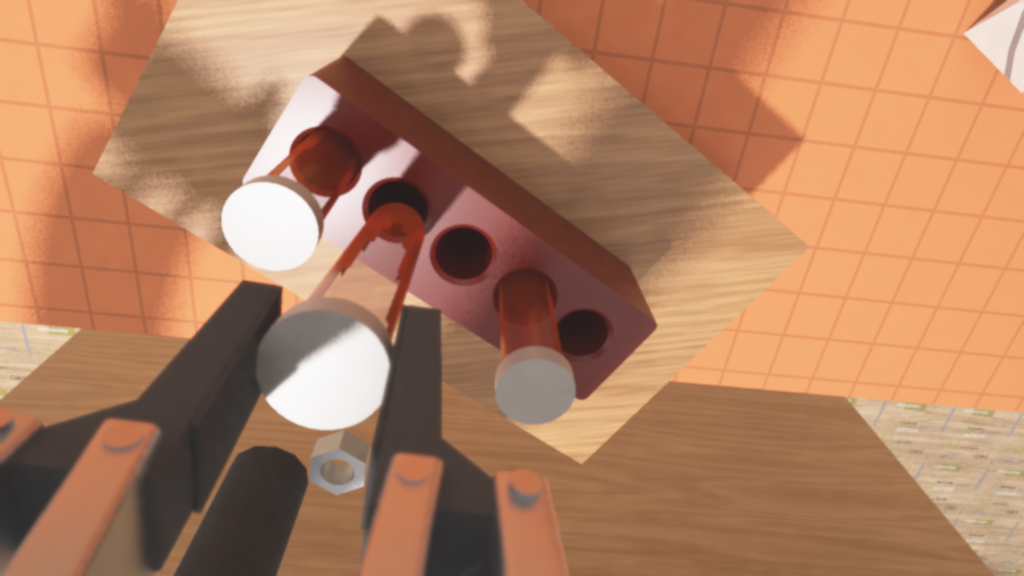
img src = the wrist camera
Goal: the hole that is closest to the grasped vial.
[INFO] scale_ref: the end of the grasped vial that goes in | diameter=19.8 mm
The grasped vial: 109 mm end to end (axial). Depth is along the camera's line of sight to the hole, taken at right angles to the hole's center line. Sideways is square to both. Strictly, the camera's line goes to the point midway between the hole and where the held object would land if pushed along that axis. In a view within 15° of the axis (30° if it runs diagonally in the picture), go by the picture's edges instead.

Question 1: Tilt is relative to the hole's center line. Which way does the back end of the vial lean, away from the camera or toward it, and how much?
Toward the camera, 8 degrees.

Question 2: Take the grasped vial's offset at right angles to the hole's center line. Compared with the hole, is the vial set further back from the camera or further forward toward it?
Further back

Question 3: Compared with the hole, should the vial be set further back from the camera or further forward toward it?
Further forward

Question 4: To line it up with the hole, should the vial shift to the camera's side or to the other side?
the camera's side

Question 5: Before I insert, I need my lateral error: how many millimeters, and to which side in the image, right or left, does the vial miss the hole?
2.1 mm, right

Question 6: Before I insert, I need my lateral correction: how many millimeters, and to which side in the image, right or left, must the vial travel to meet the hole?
2.1 mm, left
